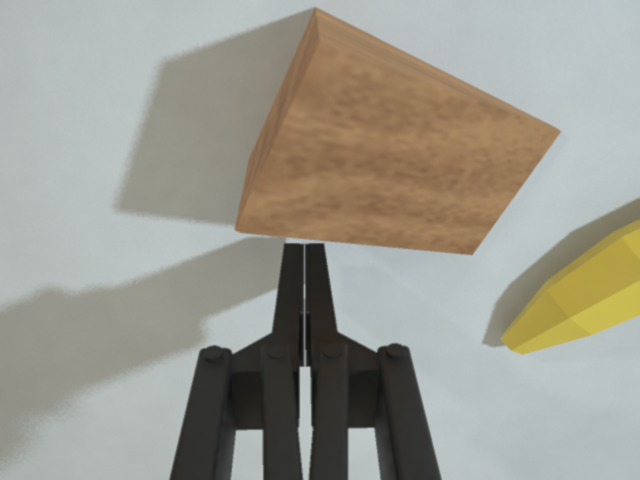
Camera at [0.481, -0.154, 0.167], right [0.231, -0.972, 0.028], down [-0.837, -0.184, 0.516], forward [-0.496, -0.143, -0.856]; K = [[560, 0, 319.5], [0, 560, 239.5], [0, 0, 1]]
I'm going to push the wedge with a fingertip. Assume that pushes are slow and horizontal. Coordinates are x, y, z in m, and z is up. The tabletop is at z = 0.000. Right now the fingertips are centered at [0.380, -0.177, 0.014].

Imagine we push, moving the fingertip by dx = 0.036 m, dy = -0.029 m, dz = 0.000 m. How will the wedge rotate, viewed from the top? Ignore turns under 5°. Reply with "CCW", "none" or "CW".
CCW

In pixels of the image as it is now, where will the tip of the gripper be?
[422, 190]

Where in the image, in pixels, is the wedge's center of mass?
[373, 146]

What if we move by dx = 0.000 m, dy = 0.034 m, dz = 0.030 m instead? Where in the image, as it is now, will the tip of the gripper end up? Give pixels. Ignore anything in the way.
[182, 307]

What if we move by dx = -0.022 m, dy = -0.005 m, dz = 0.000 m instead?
[305, 322]

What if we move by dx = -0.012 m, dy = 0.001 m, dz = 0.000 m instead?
[292, 296]

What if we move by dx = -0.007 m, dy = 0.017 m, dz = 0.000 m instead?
[250, 277]
